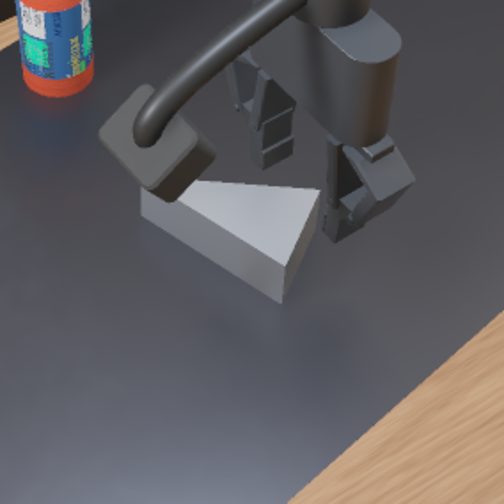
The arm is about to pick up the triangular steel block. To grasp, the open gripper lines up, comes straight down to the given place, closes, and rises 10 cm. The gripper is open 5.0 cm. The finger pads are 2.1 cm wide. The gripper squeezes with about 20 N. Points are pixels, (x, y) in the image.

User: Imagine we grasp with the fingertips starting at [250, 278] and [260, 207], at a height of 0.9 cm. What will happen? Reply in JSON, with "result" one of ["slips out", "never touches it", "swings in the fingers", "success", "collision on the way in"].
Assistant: {"result": "collision on the way in"}
